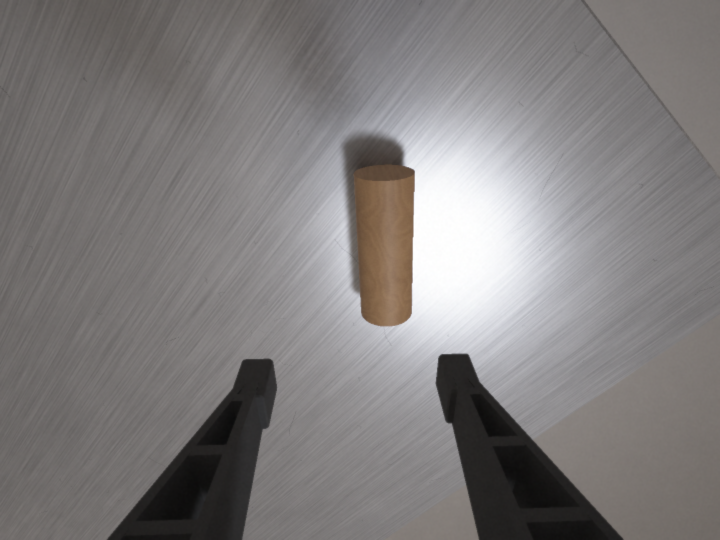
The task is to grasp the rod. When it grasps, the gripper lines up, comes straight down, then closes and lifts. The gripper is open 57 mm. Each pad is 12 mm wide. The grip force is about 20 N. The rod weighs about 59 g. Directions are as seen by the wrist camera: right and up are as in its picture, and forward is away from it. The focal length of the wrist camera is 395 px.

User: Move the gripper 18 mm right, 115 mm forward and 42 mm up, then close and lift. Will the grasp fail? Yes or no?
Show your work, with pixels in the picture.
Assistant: Open fingertips: (340, 261) and (429, 259)
Their height above the table: 21 mm
Way in: clear.
The fingers overlap it by 15 mm from their tips.
Width at the pads: 34 mm
Once gripped, the pads press on it about 15° from head-on.
Weight: about 59 g
Center of mass: (385, 248), 7 mm horizontally from the middle of where it's gripped
The pads can hold that.
Answer: No
